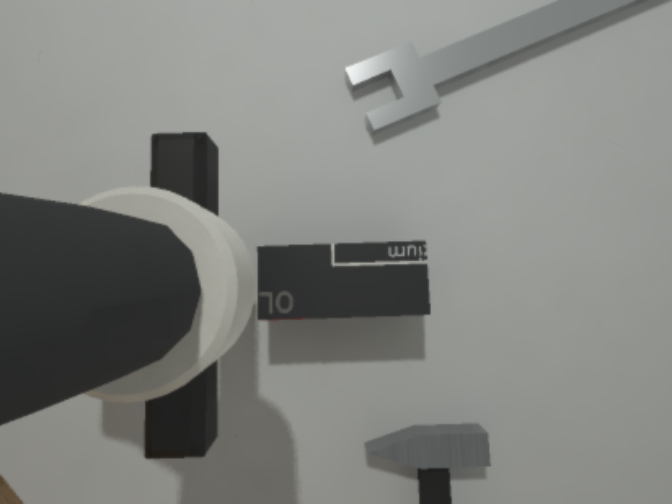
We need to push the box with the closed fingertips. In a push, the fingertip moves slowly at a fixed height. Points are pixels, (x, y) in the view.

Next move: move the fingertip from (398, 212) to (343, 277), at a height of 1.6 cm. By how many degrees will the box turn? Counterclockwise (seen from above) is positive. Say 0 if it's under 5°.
-18
